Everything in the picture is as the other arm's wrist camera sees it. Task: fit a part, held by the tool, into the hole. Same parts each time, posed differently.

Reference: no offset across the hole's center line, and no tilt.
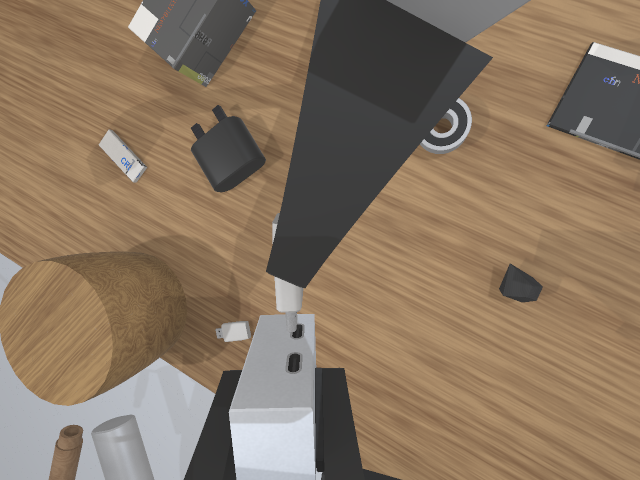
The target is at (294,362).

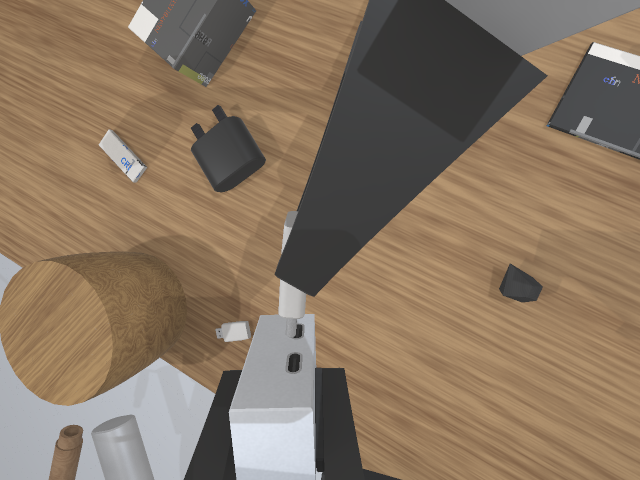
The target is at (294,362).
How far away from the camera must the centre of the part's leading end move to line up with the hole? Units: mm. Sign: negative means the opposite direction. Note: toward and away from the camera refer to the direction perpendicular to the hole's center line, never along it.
+4

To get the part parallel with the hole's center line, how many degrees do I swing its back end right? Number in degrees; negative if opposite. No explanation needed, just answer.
-5.9

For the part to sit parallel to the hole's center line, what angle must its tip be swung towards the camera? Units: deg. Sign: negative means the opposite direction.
+4.4

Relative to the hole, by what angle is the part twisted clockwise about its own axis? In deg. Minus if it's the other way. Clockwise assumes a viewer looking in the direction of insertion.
-0.2

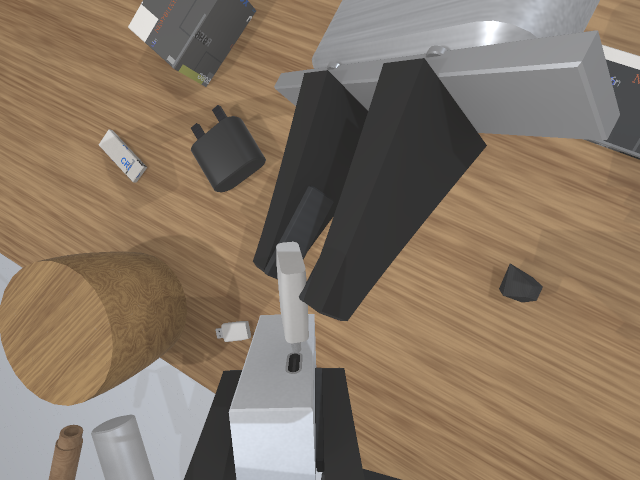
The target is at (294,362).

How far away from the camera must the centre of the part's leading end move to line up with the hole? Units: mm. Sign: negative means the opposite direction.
-4

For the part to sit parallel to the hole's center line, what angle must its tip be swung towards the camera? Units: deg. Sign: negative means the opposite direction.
+16.5

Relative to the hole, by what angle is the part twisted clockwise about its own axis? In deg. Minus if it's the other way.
-10.9

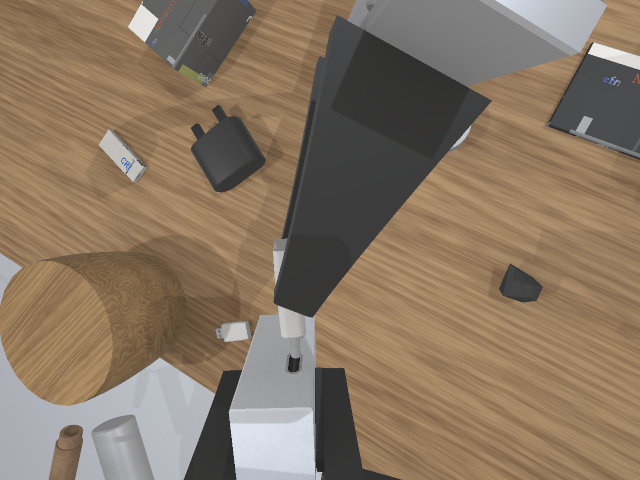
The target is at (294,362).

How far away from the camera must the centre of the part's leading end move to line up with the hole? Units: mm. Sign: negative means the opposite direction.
+2

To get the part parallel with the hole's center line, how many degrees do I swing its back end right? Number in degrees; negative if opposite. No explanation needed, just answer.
+2.6

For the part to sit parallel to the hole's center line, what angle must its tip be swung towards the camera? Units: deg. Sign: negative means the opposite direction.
-3.2

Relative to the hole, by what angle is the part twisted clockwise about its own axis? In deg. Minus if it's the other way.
-4.9

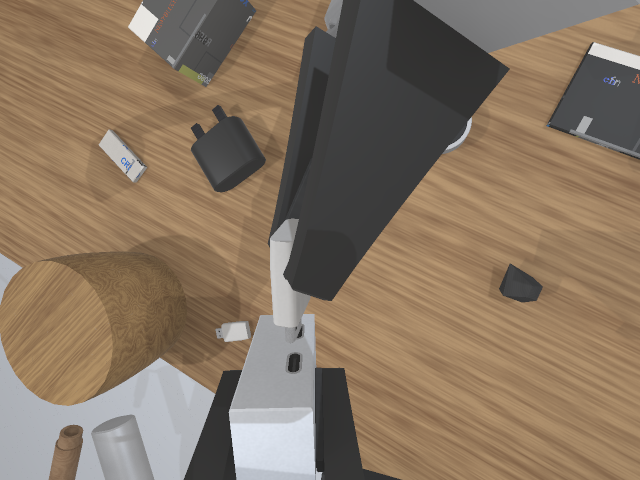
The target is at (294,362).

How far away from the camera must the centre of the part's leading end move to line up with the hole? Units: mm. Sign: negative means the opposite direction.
+3

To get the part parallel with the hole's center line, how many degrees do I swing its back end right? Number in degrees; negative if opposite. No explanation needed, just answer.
-0.8

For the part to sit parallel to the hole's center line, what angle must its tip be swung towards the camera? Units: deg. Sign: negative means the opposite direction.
+9.0

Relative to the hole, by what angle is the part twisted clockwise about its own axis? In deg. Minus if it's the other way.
+13.3

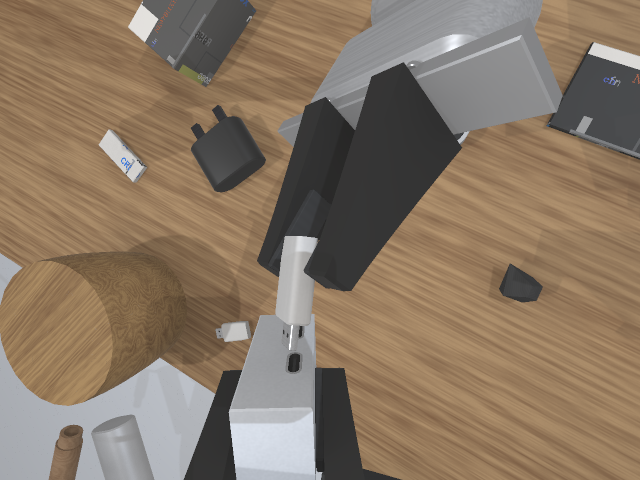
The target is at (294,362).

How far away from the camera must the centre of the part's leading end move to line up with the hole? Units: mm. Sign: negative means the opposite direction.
+2

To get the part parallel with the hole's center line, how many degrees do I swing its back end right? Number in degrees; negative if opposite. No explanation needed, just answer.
-9.4

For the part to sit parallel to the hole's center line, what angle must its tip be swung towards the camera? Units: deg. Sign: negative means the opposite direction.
-16.6

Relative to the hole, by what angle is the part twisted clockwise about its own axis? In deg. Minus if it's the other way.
-20.0

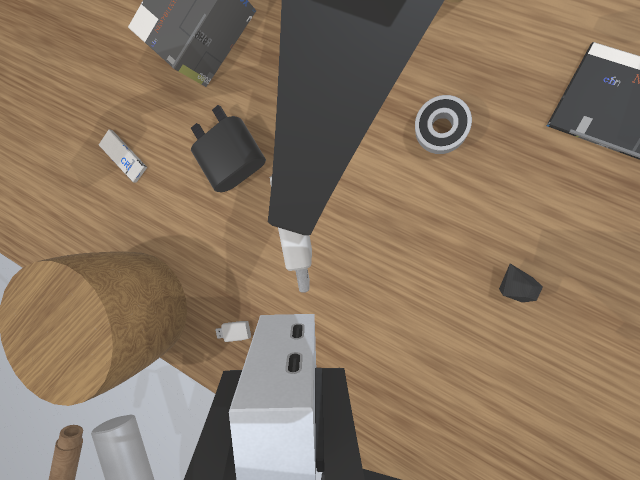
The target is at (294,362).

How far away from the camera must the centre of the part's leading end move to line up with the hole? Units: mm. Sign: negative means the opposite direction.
0

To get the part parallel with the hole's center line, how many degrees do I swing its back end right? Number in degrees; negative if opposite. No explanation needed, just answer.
+7.4

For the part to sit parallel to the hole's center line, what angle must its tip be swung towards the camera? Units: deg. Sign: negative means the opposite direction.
-0.9

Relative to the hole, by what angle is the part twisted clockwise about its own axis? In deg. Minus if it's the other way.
0.0

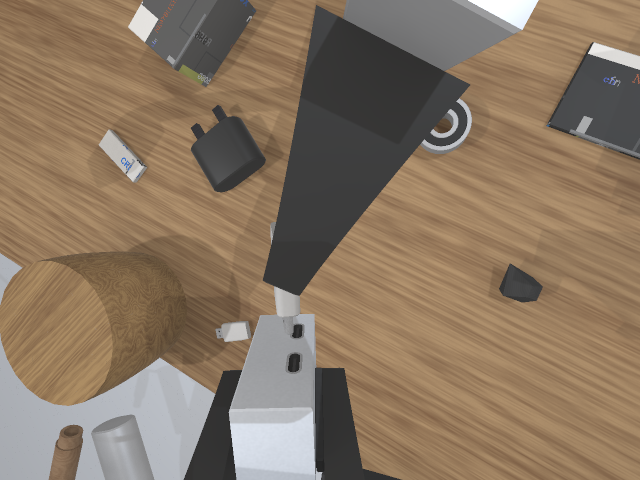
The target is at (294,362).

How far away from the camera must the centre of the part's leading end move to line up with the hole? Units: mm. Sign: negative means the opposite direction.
-6

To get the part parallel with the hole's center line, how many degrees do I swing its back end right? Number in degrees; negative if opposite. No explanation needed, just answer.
0.0

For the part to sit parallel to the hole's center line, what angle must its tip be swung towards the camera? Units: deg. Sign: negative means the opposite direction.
+3.7

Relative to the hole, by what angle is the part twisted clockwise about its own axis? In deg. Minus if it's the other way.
-9.6
